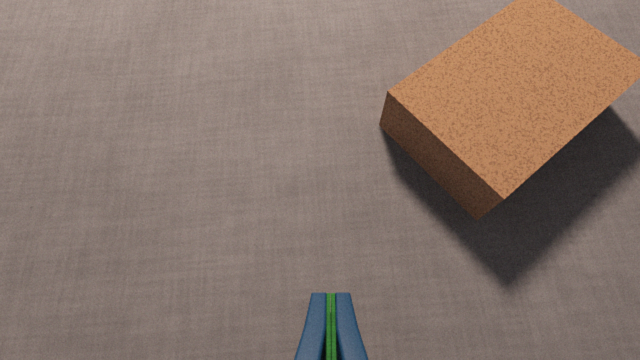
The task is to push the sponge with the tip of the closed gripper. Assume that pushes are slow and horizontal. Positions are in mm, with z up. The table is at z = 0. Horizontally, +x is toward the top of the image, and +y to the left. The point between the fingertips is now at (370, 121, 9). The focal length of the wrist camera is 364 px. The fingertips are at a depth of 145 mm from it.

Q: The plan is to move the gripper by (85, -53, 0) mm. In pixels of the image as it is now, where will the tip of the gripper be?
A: (438, 123)

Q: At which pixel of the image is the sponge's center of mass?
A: (506, 97)

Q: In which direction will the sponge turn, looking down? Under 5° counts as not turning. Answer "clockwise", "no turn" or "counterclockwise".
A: clockwise

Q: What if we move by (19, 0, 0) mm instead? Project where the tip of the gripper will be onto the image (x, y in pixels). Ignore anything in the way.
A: (330, 260)

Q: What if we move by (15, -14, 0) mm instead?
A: (363, 270)
